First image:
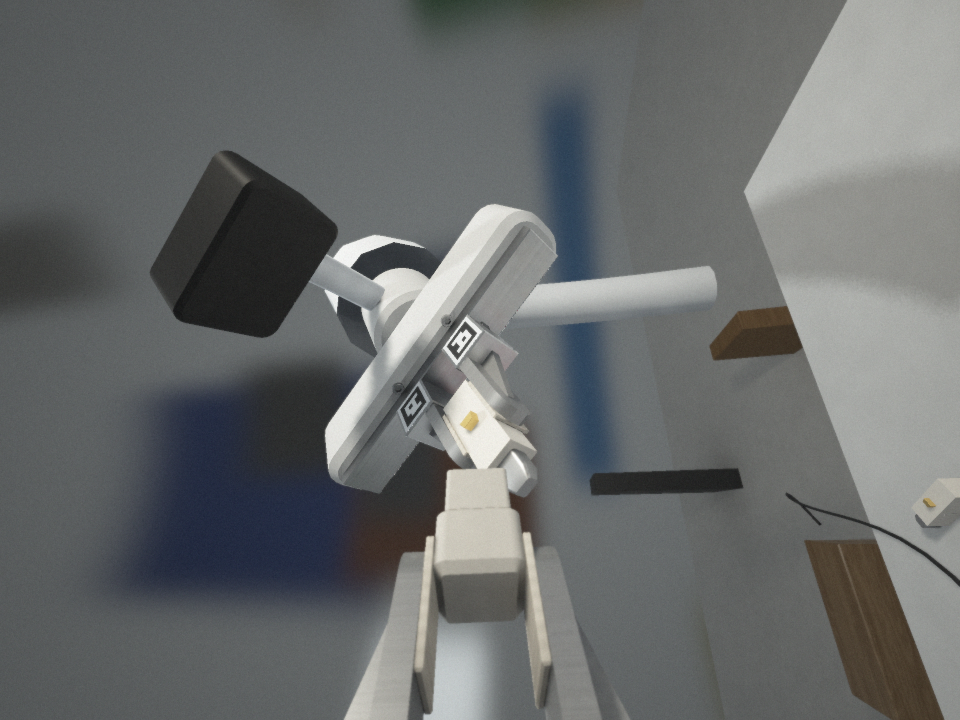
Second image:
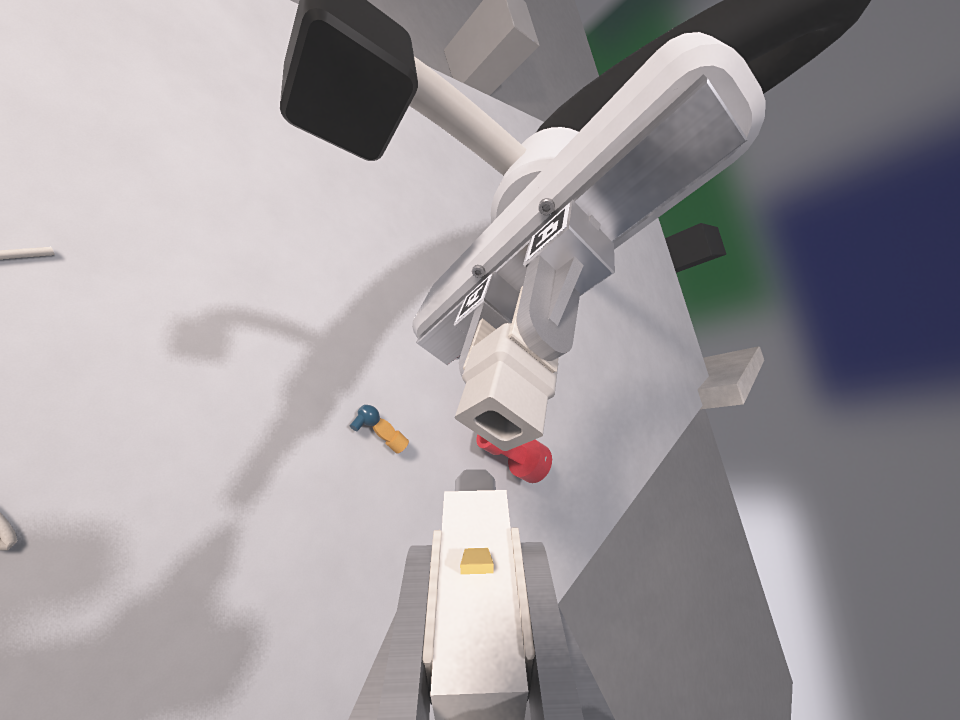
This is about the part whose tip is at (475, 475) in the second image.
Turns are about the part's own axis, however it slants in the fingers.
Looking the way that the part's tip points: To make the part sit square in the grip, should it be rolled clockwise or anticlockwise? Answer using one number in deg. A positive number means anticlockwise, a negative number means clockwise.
0
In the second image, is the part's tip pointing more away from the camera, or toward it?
away
